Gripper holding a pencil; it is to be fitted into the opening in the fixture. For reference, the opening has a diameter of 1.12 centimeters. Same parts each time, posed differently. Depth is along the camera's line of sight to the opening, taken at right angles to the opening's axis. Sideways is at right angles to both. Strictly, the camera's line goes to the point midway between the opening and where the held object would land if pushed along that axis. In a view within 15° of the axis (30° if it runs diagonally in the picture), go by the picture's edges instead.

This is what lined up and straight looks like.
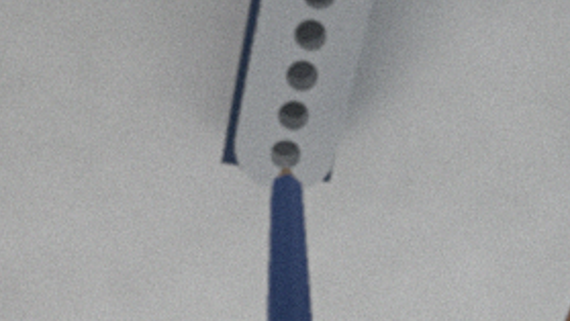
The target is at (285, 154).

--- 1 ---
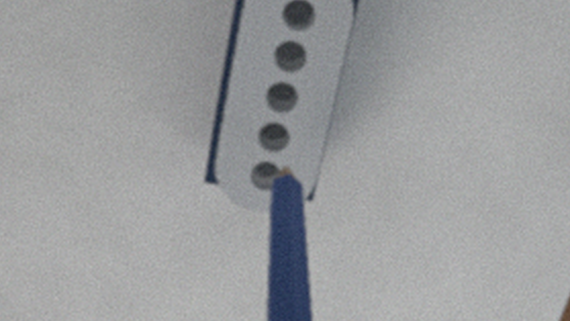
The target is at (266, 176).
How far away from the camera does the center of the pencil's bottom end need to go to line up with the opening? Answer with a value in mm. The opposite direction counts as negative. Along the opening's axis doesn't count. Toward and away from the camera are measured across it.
7.1

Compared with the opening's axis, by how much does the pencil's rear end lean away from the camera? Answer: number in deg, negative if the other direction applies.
0

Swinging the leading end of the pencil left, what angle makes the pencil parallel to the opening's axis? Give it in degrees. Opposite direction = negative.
0
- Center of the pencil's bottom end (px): (285, 165)

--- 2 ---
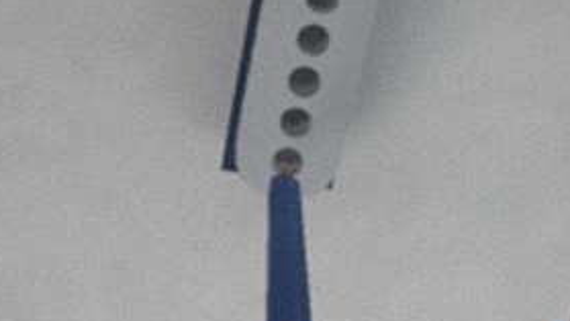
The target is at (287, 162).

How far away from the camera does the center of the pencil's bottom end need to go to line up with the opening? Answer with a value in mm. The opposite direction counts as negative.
1.1

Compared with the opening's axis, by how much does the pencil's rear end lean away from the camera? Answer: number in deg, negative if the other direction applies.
0

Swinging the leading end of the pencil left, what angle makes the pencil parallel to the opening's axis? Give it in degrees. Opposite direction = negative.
0
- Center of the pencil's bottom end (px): (283, 163)

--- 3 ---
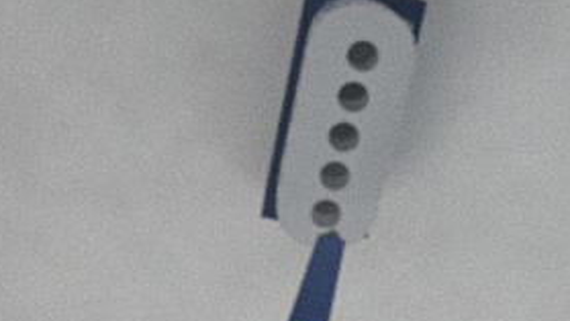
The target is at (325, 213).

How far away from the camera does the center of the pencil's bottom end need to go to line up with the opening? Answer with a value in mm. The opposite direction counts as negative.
-2.5

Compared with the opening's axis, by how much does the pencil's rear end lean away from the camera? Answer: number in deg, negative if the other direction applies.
-8

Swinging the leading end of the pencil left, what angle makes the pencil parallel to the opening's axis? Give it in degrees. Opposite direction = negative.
5
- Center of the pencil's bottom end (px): (334, 229)

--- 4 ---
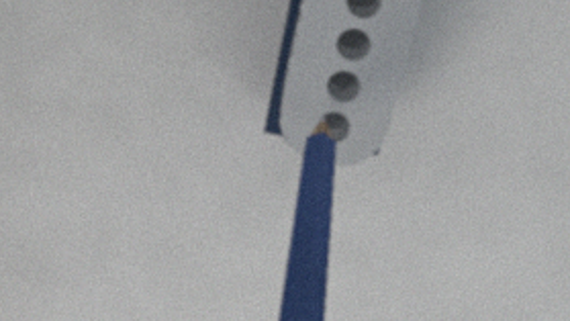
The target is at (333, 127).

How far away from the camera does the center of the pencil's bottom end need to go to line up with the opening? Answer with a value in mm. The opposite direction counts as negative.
3.6

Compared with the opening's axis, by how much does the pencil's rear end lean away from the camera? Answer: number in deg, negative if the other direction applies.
3

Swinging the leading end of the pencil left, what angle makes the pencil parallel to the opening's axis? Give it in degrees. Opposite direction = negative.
3
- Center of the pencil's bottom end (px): (323, 118)

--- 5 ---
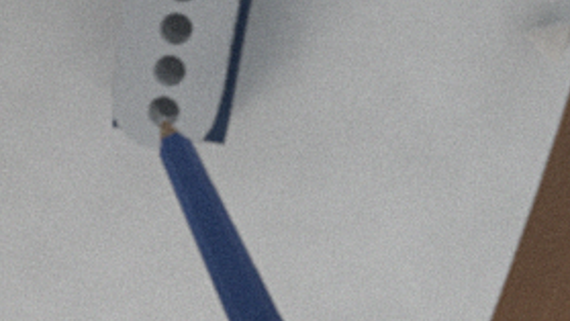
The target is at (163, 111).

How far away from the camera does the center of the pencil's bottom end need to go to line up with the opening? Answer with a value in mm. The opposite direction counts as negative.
2.0

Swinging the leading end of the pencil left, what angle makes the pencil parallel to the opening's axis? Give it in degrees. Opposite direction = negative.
-20
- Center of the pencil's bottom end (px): (161, 117)

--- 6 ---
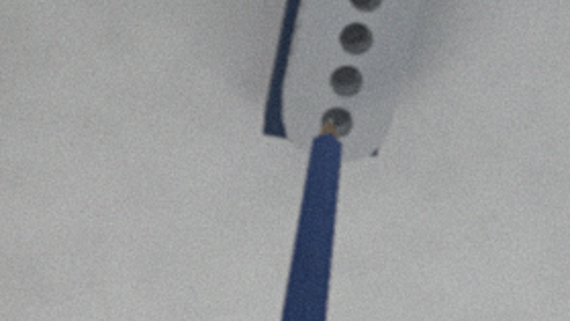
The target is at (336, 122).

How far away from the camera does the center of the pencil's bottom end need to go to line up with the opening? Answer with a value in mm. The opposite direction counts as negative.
2.1

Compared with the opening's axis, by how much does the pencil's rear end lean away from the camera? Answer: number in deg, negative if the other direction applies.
5

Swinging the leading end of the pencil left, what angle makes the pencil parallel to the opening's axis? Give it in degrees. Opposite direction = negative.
8
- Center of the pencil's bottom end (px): (329, 119)

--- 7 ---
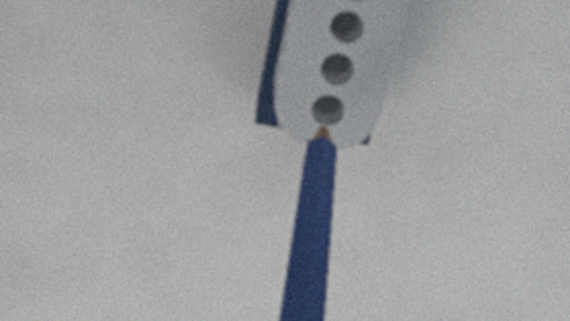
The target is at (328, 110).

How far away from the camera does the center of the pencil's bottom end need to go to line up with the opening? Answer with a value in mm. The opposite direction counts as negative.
-2.8

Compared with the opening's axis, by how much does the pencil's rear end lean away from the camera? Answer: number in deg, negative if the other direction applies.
5

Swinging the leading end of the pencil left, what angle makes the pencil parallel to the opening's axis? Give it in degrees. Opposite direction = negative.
7
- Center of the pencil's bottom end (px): (324, 123)
